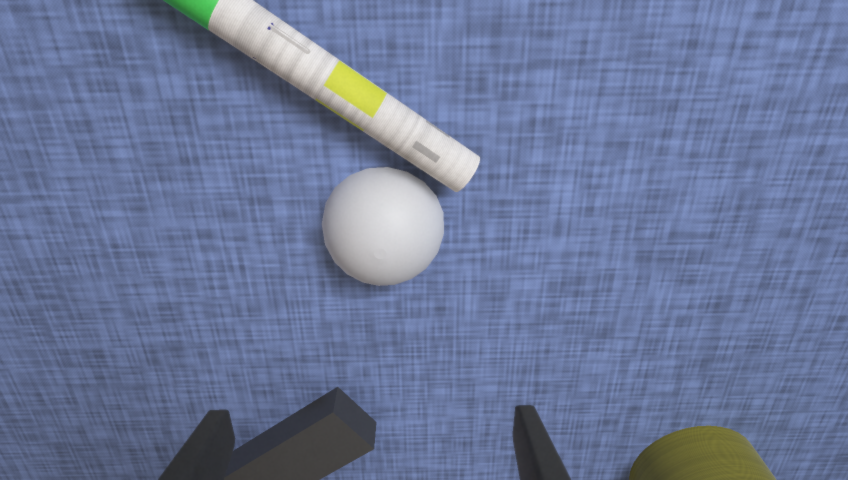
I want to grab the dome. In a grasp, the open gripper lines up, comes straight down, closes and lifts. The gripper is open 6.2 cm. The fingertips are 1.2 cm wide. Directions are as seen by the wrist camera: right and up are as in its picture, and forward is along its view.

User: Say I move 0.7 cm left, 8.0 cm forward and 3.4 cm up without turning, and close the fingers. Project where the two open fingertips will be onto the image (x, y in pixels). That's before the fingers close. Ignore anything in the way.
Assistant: (292, 258) and (458, 256)

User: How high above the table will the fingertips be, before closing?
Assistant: 2.4 cm

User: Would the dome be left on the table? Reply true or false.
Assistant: true

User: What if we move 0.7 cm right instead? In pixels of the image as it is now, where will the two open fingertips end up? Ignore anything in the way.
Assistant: (262, 425) and (543, 420)

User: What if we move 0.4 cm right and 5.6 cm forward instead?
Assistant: (306, 365) and (496, 362)

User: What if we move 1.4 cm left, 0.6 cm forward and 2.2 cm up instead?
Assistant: (183, 320) and (451, 316)

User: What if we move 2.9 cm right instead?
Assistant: (363, 425) and (644, 420)

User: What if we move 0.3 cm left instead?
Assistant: (216, 425) and (498, 420)

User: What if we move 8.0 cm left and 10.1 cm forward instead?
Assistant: (127, 339) and (278, 337)

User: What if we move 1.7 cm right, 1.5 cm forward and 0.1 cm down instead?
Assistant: (322, 406) and (571, 403)
